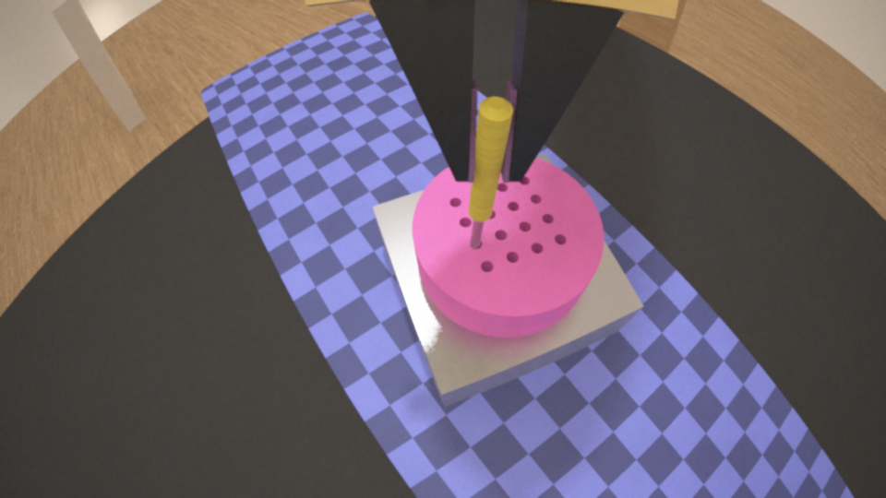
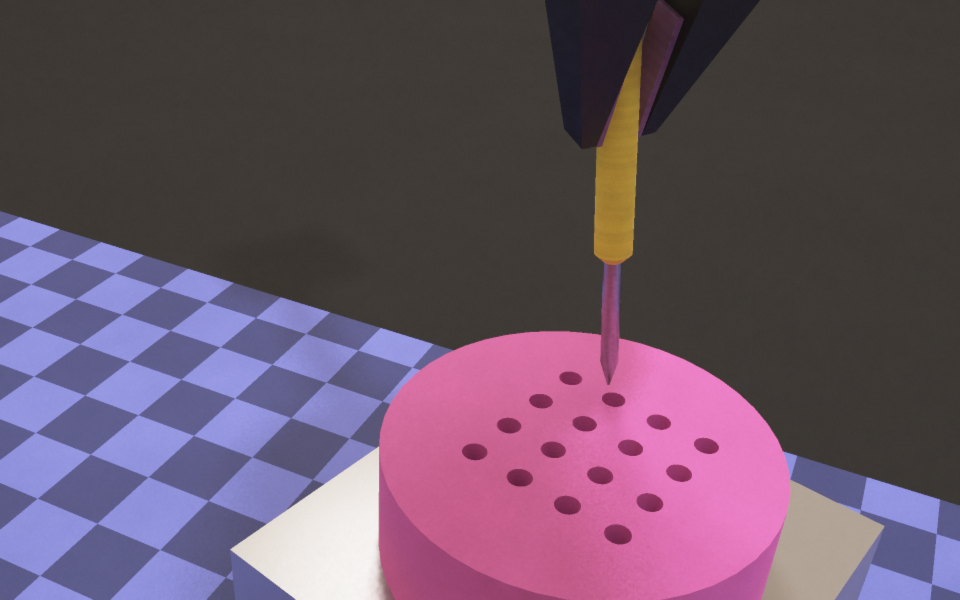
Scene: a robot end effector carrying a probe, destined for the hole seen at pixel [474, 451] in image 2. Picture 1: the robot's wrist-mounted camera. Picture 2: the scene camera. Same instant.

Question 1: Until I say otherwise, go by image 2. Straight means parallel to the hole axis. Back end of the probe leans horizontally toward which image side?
Left
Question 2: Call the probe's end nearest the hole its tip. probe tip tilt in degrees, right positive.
5
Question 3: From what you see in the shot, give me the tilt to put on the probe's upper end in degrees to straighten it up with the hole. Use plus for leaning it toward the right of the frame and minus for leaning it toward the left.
5°
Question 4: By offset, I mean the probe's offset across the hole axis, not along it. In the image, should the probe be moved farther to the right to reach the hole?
No
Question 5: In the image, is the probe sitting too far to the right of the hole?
Yes
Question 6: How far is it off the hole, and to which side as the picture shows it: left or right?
27.9 mm to the right
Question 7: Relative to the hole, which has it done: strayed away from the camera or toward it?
away
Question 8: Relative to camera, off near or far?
Far
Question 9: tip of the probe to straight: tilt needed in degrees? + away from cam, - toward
+4°
